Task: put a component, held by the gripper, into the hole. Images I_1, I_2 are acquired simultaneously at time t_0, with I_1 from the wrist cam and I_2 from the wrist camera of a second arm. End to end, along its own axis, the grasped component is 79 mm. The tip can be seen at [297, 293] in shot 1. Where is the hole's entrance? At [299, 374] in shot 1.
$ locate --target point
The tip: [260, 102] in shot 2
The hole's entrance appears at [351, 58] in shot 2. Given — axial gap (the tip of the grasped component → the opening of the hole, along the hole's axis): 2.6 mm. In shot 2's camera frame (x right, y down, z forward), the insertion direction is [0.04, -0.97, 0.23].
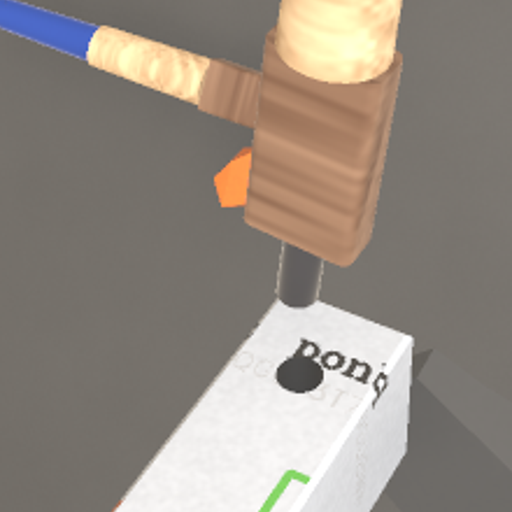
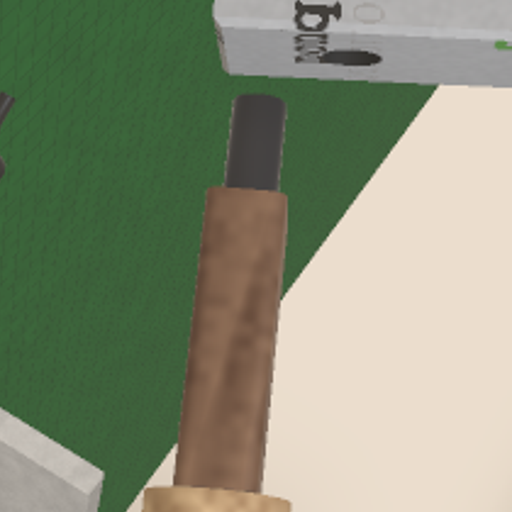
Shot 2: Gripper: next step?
Swing the component's tail end 3° to the right and 6° away from the viewer, pivoting on its tip. Shift the component 6.4 mm to the right and 3.9 mm toward the viewer. Then guide it straight in.
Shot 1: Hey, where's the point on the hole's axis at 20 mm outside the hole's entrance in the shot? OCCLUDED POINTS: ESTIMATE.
[301, 203]
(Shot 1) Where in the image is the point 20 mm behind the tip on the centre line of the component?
[322, 124]
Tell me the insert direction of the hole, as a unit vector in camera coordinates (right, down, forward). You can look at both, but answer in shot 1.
[-0.01, 0.85, 0.52]
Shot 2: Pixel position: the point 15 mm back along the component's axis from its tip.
[238, 303]
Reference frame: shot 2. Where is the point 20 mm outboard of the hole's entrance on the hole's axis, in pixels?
[339, 340]
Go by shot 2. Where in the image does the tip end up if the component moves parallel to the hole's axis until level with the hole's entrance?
[262, 67]
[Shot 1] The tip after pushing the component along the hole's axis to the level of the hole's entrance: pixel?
[296, 314]
